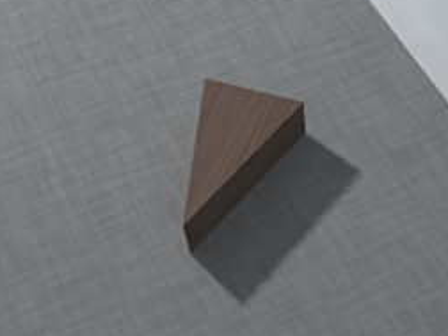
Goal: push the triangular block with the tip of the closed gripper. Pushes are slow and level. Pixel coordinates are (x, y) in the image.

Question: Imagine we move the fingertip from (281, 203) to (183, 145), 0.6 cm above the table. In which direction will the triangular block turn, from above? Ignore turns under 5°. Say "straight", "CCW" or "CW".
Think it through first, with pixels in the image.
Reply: In the image, it goes mostly left.
The center of mass is at (234, 147). Projected to the push's height, it's at (235, 156).
The push's line passes below the center of mass.
Pushing left, below the center of mass, turns it clockwise.
Answer: CW
